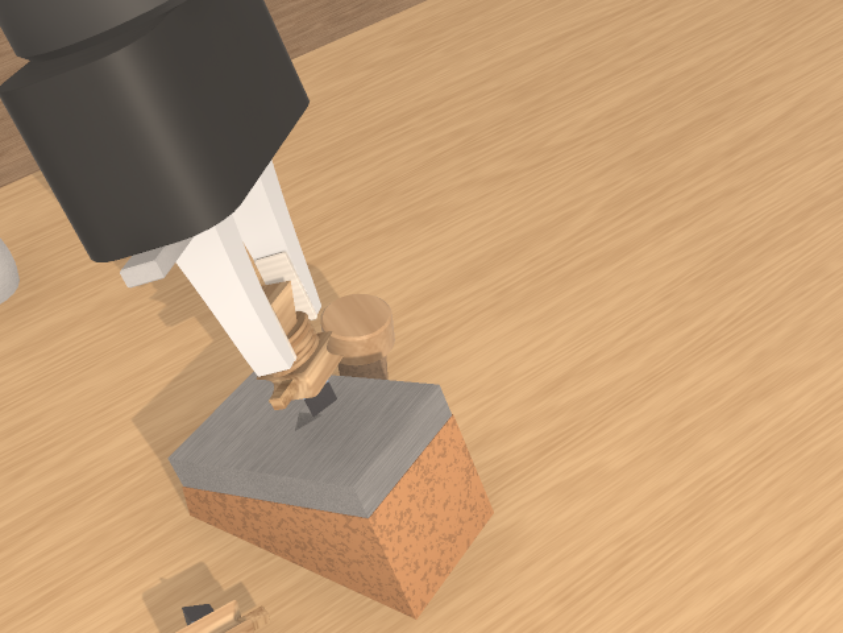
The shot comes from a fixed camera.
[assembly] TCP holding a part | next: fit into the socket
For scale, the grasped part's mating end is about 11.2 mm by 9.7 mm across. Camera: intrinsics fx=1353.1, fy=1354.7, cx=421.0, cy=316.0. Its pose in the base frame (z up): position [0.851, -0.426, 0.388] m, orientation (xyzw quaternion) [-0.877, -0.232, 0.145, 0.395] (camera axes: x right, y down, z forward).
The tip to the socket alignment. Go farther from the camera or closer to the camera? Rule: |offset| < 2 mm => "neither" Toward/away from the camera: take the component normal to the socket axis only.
Farther
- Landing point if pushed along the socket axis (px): (330, 427)
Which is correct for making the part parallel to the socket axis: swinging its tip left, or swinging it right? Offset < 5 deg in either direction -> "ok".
ok
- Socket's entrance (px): (305, 419)
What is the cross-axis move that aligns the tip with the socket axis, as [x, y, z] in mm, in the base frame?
[-13.3, 2.6, -4.4]
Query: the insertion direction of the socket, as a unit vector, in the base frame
[0.31, 0.00, -0.95]
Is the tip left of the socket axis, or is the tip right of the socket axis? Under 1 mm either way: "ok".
Right
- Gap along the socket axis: 9.3 mm
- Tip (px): (320, 406)
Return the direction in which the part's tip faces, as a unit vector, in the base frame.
[0.38, -0.02, -0.93]
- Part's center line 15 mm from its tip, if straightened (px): (304, 372)
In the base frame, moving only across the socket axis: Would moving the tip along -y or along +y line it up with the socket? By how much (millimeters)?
+y, 2.6 mm
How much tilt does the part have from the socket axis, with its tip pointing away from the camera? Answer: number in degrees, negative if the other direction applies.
-3.8
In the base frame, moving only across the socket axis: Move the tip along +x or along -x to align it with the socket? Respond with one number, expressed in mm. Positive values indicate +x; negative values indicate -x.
-13.3
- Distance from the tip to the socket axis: 14.3 mm
